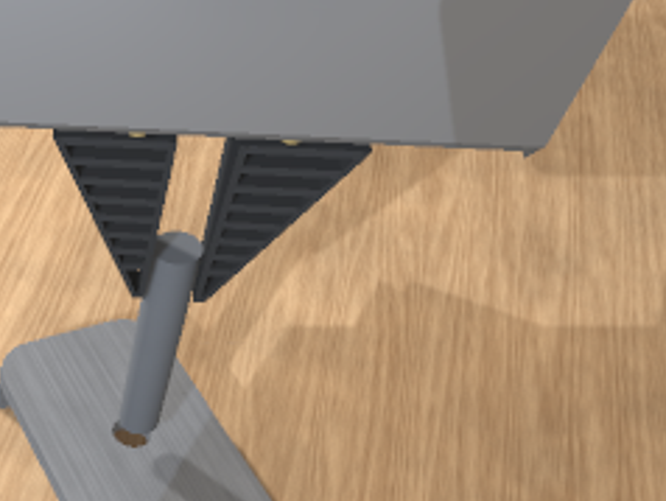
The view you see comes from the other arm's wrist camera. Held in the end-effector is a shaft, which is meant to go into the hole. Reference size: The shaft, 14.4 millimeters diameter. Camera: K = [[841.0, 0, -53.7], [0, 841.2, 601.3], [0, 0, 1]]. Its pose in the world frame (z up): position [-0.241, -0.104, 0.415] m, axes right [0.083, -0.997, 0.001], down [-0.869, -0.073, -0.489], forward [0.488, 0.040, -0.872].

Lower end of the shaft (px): (138, 419)
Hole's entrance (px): (132, 431)
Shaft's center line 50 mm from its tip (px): (163, 307)
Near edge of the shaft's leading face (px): (134, 433)
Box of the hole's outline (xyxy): [112, 416, 152, 447]
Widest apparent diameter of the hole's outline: 40 px
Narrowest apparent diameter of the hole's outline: 30 px
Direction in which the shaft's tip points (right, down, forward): [0.04, 0.49, 0.87]
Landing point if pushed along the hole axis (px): (132, 439)
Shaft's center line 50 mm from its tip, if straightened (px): (171, 308)
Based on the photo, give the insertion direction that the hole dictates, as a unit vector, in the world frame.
[0.00, 0.00, -1.00]
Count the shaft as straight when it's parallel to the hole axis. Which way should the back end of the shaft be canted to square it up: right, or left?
It should be canted right.
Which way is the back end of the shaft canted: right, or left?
It's canted left.
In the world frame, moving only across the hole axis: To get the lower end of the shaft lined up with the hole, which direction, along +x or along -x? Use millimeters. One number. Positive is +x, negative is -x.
3.8
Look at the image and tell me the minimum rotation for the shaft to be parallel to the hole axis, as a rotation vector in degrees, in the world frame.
[3, 0, 0]
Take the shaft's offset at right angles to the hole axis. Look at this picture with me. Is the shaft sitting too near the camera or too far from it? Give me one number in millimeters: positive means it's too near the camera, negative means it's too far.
+3.7 mm
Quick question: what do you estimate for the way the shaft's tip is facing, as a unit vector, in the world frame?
[0.00, -0.05, -1.00]
